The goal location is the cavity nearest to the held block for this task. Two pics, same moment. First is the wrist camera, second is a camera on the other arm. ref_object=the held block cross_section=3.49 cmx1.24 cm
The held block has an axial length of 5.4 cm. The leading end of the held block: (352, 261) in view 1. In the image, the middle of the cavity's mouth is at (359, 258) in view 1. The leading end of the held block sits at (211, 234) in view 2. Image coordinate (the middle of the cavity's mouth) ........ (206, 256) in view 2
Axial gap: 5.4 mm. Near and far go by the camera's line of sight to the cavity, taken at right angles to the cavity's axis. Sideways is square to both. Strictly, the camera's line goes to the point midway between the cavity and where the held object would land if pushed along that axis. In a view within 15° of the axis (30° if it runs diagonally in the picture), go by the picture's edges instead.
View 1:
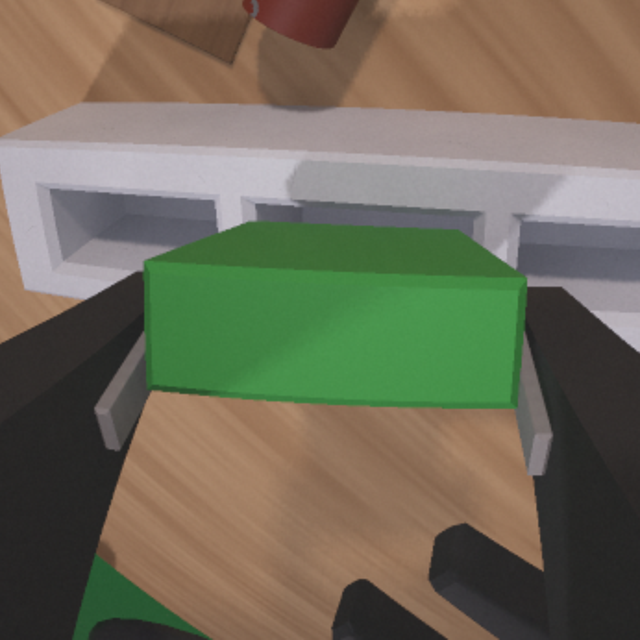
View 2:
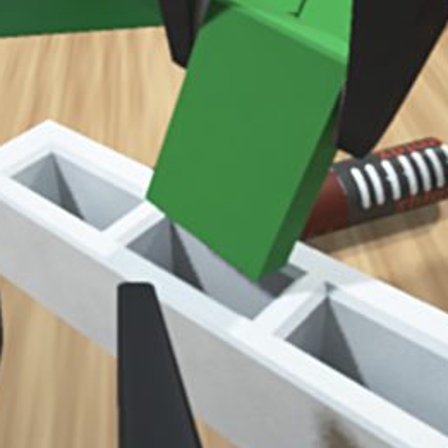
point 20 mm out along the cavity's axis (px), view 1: (332, 316)
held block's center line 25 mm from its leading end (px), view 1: (345, 287)
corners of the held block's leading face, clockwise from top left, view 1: (257, 226), (451, 234), (448, 295), (255, 287)
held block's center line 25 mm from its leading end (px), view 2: (247, 143)
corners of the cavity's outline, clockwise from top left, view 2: (123, 240), (168, 206), (296, 273), (252, 315)
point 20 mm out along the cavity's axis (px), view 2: (204, 189)
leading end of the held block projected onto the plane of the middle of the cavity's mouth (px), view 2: (212, 251)
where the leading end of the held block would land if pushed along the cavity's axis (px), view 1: (359, 248)
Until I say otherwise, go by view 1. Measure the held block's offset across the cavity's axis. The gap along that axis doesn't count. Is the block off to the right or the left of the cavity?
It's off to the left.
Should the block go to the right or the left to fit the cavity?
It should go to the right.
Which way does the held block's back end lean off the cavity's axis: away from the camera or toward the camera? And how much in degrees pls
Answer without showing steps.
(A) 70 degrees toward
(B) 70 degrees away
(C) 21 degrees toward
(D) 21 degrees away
C
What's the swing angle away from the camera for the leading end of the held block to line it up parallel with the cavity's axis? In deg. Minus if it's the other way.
-21
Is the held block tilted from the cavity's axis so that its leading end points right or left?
left
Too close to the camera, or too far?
Too close.
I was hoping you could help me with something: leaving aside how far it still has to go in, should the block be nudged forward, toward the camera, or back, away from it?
back
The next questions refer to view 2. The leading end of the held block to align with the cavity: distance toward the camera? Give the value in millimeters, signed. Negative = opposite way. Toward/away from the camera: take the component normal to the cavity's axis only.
+1.6
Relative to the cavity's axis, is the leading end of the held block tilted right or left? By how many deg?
20 degrees left
